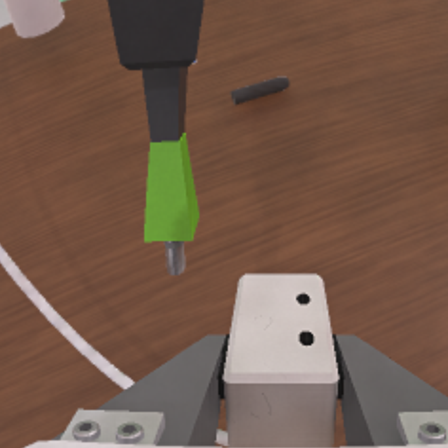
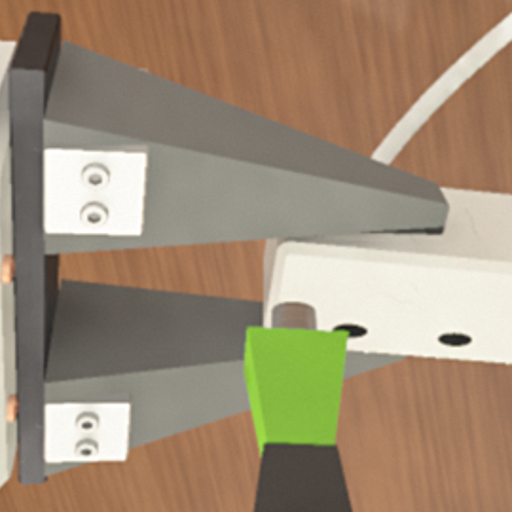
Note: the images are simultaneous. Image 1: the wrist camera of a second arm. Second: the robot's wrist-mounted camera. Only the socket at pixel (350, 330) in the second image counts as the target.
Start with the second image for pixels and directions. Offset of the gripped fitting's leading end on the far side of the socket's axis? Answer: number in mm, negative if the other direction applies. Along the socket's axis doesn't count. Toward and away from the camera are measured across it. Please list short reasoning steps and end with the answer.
The second image: tip at [294, 309], socket at [350, 330]
The first image: tip at [176, 268], socket at [306, 338]
Let g be the gap along the axis, d the offset away from the second image's camera, and s the offset to the right in the second image
s ≈ -10.0 mm
In the second image it looks -4.3 mm out along the axis: 0.7 g + 0.72 d + 0.03 s = -4.3
In the first image it looks -27.9 mm across the axis (right is positive): 0.96 d - 0.28 s = -27.9
Solving: g = 27.2 mm, d = -32.0 mm
So: -32.0
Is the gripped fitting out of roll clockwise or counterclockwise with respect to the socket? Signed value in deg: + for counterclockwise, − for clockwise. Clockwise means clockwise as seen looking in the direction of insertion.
+3
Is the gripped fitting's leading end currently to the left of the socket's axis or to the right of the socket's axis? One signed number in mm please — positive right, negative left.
-10.0
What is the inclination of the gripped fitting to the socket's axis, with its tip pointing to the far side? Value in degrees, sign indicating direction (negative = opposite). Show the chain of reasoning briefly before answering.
Tip at [294, 309]
30 mm back along its center line: [299, 469]
If it were straight, that would be at [300, 467]
The difference has a component of 2.1 px to the far side
At about 5.04 px/mm, that's 2.1 / 5.04 = 0.4 mm
Its tail end leans asin(0.4 / 30) = 1° that way, so its tip points to the near side
So: -1
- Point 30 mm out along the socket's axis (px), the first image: [309, 228]
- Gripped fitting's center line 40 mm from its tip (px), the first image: [166, 76]
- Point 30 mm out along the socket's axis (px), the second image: [364, 450]
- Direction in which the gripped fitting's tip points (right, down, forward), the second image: [-0.03, -0.50, 0.87]
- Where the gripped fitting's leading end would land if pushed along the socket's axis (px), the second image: [290, 212]
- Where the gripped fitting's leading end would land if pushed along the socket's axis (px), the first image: [186, 374]
